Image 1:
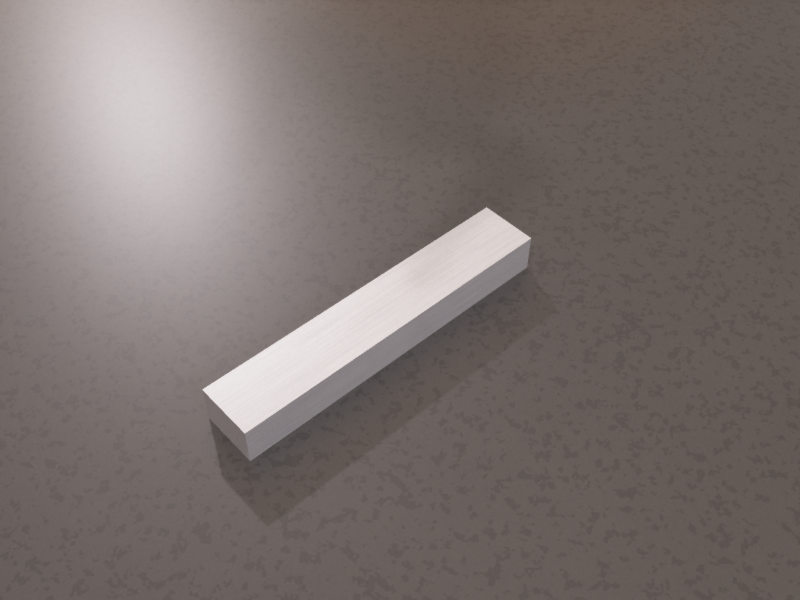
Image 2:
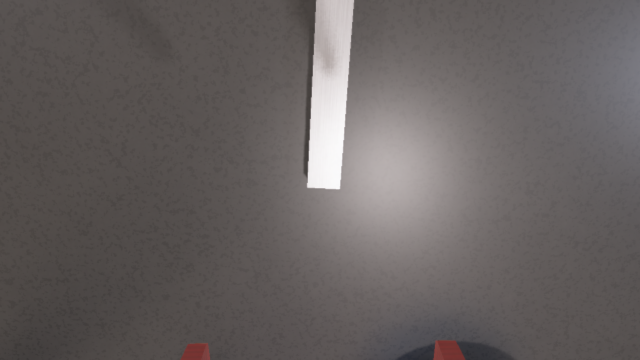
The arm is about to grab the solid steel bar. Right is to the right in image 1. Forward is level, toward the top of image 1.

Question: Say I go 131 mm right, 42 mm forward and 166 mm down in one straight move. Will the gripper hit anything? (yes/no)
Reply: no
